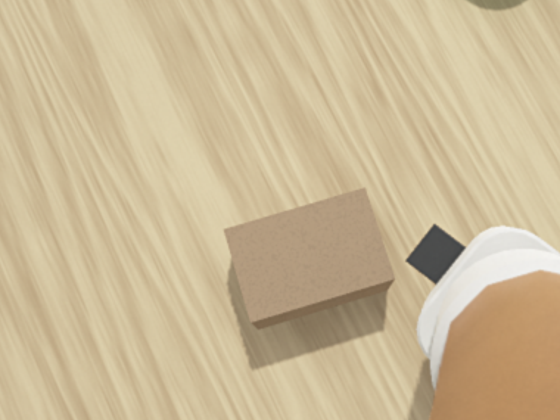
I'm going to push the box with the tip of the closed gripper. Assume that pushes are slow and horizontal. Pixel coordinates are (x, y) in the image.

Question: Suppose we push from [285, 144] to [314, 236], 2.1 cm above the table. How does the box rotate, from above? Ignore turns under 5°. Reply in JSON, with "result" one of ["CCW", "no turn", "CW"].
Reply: {"result": "CW"}
